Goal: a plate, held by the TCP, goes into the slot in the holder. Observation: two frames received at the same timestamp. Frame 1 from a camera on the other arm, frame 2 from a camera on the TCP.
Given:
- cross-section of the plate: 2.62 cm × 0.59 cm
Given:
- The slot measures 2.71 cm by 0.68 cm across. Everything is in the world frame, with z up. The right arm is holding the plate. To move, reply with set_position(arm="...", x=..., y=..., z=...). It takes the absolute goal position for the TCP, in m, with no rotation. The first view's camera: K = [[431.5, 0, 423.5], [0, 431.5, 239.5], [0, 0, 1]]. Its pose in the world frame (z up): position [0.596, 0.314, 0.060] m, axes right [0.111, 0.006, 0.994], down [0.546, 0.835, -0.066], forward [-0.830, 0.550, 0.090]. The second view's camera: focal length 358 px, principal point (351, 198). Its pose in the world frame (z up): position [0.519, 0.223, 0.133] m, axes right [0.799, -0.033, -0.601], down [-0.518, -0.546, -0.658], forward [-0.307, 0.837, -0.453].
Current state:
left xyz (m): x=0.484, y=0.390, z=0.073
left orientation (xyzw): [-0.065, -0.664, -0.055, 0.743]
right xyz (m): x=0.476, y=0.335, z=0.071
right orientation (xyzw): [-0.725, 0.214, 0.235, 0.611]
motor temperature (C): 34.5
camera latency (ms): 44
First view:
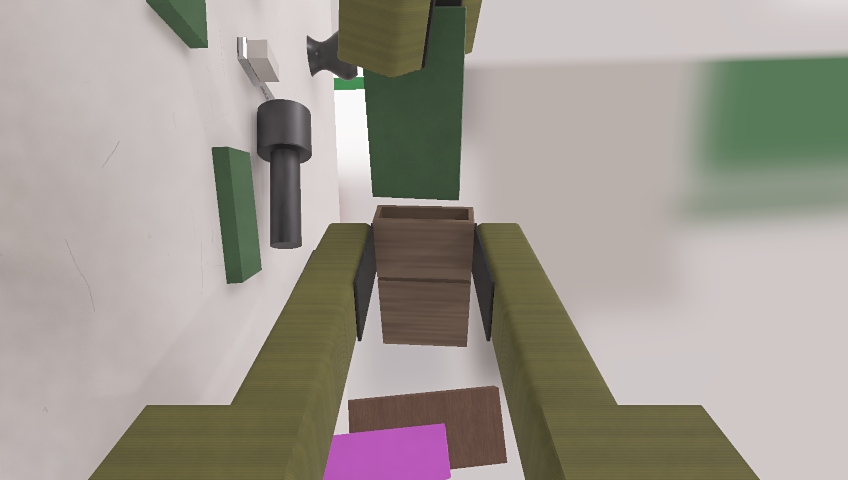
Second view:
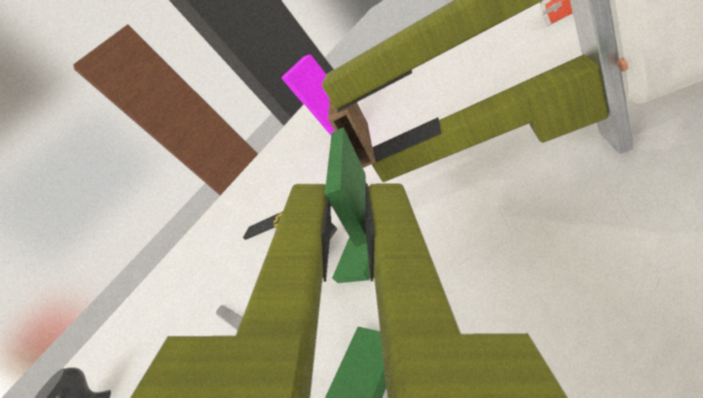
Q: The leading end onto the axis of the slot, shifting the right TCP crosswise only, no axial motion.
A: set_position(arm="right", x=0.480, y=0.335, z=0.073)

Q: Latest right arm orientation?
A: [-0.725, 0.214, 0.235, 0.611]

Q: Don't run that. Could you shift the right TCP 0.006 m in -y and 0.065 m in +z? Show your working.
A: Now at x=0.476, y=0.335, z=0.071
Move by x=0.000, y=-0.006, z=0.065
x: 0.476 + 0.000 = 0.476
y: 0.335 - 0.006 = 0.329
z: 0.071 + 0.065 = 0.136
Final answer: set_position(arm="right", x=0.476, y=0.329, z=0.136)
